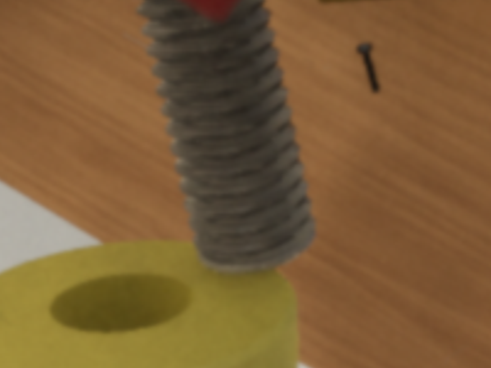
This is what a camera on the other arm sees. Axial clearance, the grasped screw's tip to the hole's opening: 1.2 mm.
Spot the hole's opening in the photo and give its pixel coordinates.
(122, 301)
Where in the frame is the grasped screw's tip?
(257, 244)
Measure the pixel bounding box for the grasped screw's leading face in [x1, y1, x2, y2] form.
[199, 216, 316, 276]
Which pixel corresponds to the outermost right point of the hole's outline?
(194, 296)
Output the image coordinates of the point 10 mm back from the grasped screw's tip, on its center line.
(224, 100)
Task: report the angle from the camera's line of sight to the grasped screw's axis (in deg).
64 degrees
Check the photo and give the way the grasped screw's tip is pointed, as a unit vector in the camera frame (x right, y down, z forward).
[0.19, 0.95, 0.25]
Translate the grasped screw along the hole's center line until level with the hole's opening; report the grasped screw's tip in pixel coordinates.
(258, 262)
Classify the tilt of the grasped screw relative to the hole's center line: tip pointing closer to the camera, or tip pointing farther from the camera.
farther
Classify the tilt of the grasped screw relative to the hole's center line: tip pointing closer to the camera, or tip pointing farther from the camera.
farther
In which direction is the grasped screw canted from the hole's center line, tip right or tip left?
right
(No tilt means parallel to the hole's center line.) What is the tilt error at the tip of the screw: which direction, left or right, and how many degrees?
Right, 11°
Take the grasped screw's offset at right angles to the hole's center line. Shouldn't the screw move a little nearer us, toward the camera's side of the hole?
Yes
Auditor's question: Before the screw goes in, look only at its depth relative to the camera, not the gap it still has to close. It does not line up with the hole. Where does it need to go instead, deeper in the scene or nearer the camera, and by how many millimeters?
Nearer the camera, 4.5 mm
